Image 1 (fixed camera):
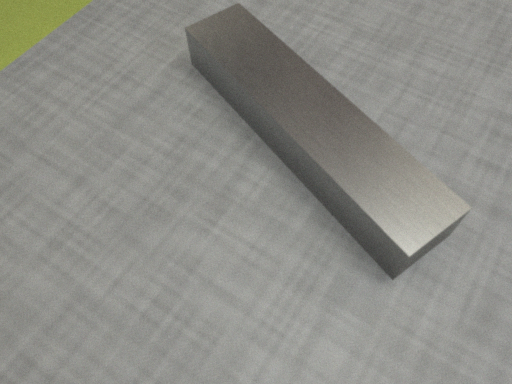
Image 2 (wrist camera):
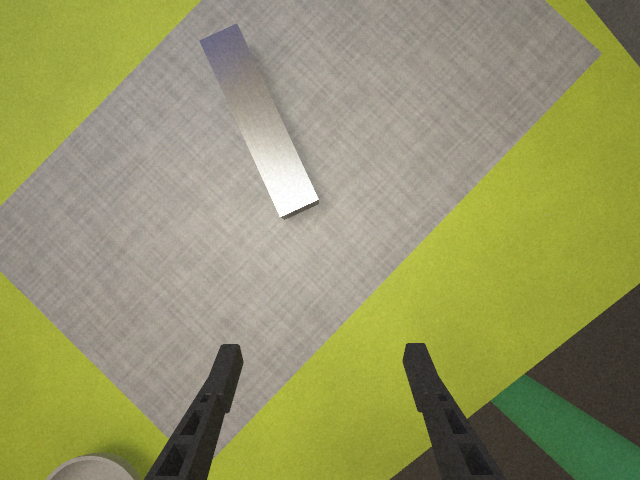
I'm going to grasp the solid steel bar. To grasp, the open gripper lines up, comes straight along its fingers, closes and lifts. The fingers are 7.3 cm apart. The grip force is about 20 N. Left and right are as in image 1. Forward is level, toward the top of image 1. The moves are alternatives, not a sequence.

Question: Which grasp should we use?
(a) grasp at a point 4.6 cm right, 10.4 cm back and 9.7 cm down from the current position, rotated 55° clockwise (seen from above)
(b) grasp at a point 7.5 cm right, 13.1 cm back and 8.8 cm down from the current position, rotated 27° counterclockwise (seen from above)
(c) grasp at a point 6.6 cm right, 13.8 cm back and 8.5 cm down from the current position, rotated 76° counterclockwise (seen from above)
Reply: (b)

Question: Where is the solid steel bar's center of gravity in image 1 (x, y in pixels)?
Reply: (305, 122)

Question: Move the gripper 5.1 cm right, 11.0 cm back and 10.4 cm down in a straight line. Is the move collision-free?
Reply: No

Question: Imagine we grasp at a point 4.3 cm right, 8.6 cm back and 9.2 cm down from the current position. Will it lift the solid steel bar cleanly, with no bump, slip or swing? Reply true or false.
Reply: false

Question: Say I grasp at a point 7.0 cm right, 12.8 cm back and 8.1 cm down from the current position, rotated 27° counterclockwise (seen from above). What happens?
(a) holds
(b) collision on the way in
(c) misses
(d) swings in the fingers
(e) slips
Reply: a

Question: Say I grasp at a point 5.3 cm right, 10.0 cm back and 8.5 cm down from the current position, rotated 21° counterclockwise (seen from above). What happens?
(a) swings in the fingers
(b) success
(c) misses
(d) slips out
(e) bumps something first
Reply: a

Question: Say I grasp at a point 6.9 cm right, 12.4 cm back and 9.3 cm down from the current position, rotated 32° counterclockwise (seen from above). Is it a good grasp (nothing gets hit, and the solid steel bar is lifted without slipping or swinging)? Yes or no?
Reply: Yes

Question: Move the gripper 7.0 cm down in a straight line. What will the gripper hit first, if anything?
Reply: Nothing

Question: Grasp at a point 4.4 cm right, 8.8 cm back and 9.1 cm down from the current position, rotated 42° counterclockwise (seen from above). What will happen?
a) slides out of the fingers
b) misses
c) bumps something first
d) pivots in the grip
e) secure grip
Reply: d

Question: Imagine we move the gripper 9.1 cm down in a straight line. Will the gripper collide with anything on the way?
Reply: No.

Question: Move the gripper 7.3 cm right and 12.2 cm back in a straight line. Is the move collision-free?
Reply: Yes.
